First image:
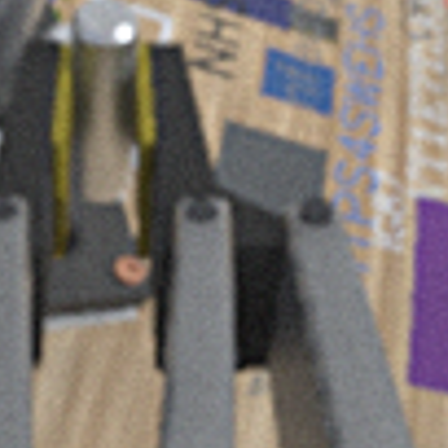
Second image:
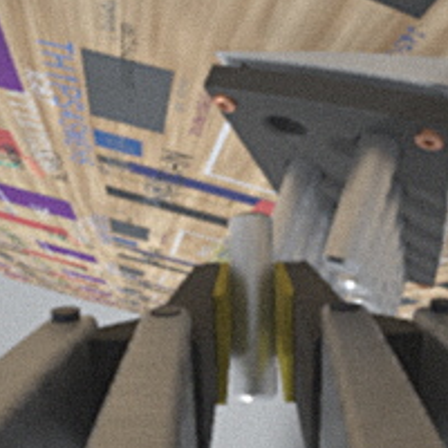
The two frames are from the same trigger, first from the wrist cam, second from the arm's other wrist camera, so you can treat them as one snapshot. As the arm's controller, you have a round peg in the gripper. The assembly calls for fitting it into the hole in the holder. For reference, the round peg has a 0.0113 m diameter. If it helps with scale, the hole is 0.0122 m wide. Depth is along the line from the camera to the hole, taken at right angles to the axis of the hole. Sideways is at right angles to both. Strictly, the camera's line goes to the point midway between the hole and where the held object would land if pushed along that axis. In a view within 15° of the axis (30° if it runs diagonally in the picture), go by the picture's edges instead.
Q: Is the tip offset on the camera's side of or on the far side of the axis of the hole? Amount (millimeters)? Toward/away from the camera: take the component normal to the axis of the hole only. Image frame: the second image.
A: Camera's side, 6.3 mm
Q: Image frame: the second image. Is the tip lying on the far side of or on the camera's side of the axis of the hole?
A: Camera's side
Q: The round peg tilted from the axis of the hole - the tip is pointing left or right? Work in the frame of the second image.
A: Left
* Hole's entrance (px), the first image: [52, 232]
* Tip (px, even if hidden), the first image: [102, 183]
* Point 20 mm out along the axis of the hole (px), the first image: [85, 182]
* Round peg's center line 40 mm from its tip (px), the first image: [104, 41]
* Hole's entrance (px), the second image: [286, 129]
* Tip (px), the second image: [250, 215]
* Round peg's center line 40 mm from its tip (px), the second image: [254, 374]
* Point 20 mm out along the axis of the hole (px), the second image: [263, 192]
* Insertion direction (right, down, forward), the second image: [0.34, -0.92, 0.18]
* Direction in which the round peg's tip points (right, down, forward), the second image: [-0.02, -0.98, 0.20]
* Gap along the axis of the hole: 28.9 mm
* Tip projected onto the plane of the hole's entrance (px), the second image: [286, 119]
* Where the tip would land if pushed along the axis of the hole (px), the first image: [53, 256]
